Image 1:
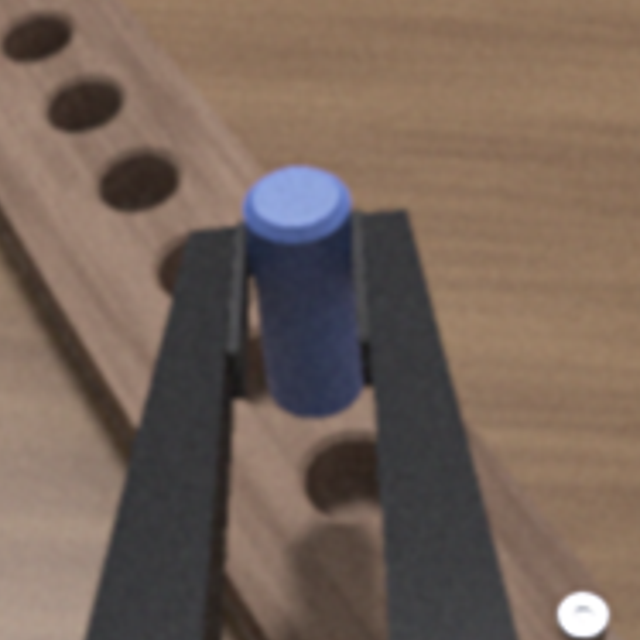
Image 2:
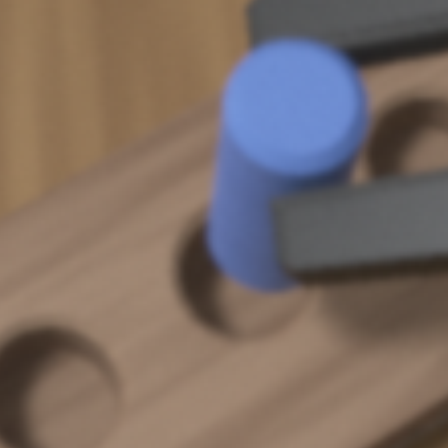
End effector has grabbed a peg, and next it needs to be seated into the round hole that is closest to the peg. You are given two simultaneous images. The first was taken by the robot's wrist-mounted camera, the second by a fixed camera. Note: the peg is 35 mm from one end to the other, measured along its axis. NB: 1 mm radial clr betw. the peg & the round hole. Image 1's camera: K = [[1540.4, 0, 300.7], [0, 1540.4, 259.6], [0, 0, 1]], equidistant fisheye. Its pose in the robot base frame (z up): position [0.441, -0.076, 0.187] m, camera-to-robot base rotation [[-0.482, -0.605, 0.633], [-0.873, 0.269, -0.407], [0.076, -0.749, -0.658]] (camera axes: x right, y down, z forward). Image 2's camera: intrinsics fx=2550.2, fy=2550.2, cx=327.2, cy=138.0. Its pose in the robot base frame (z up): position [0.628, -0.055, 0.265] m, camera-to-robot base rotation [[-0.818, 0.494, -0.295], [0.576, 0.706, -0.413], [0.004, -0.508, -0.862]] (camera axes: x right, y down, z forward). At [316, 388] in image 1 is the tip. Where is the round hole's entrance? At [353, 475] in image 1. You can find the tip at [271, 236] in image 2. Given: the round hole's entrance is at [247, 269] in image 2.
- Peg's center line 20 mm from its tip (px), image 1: [305, 286]
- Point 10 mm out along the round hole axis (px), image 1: [347, 435]
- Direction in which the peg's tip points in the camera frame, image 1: [0.08, 0.70, 0.71]
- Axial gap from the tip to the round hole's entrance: 21.3 mm
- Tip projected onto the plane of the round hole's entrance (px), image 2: [251, 297]
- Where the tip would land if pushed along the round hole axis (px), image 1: [331, 477]
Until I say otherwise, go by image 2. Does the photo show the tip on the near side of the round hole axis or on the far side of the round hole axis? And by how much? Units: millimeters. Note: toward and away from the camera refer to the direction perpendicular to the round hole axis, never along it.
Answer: 2.9 mm to the near side
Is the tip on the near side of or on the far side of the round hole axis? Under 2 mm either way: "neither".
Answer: Near side
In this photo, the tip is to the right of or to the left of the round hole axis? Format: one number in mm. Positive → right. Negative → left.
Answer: 1.3
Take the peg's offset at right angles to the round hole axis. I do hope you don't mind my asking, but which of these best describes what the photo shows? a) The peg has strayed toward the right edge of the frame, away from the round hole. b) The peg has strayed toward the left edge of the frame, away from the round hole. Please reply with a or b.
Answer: a
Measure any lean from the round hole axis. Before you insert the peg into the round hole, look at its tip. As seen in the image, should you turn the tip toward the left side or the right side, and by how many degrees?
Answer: The left side, 3 degrees
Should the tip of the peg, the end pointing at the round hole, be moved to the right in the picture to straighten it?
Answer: No
